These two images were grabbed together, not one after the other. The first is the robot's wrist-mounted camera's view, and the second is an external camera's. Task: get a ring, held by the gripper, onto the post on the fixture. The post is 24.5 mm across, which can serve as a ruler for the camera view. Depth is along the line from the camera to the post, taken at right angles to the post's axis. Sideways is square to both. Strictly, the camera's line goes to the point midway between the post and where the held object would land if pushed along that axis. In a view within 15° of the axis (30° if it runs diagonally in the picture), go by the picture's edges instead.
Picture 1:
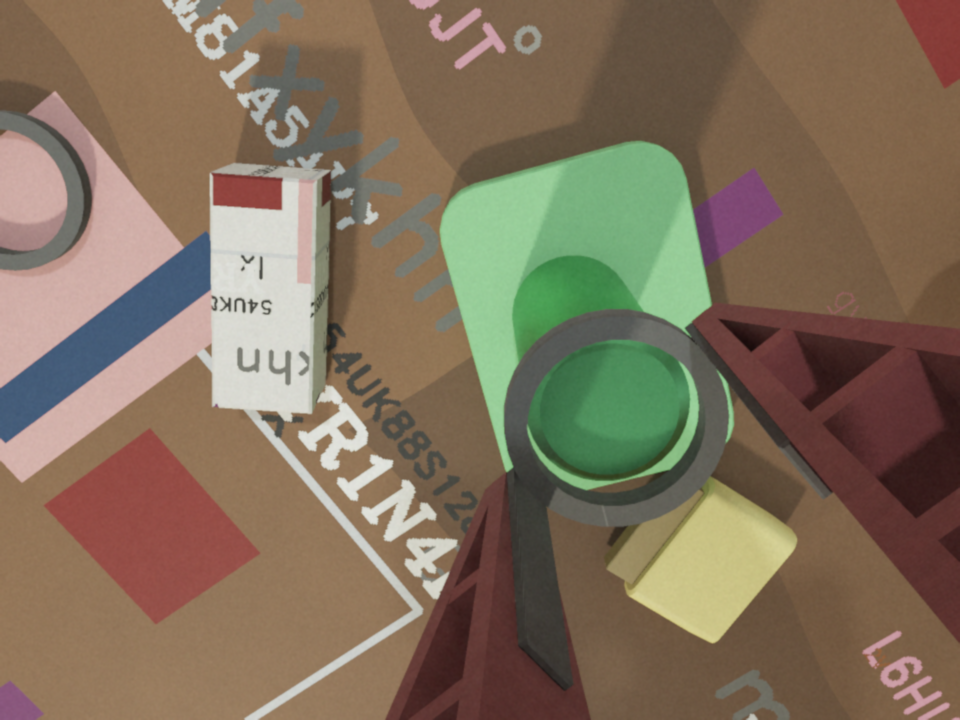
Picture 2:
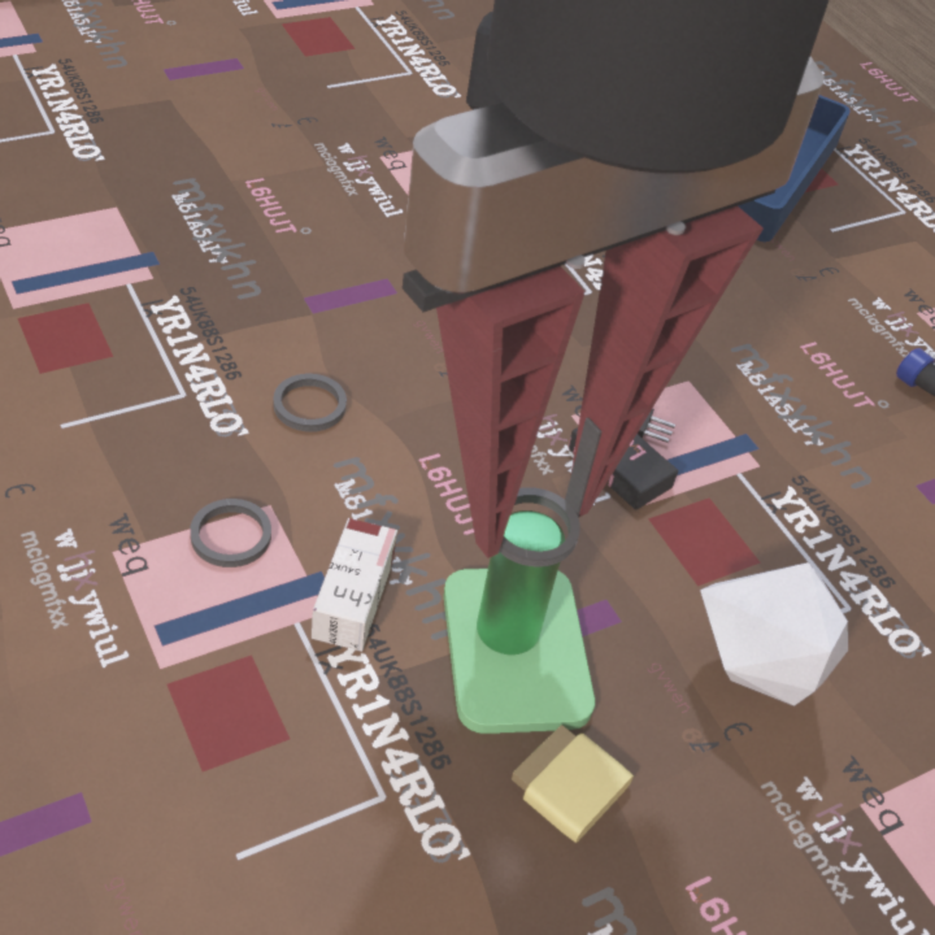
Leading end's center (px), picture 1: (612, 413)
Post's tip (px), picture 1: (609, 410)
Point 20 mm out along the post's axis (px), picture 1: (631, 465)
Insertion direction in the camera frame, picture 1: [0.00, -0.30, 0.96]
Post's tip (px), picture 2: (531, 533)
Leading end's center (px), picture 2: (532, 530)
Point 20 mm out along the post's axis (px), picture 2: (540, 496)
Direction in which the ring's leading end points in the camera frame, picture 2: [-0.12, 0.67, 0.74]
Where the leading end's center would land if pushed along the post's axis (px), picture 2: (531, 533)
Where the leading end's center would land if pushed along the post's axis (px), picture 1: (610, 410)
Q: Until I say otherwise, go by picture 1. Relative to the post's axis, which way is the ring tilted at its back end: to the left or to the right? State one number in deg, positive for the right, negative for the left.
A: 0
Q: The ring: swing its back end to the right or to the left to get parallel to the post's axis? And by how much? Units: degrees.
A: 0°
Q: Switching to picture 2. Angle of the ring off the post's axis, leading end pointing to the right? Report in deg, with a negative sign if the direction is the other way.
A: 0
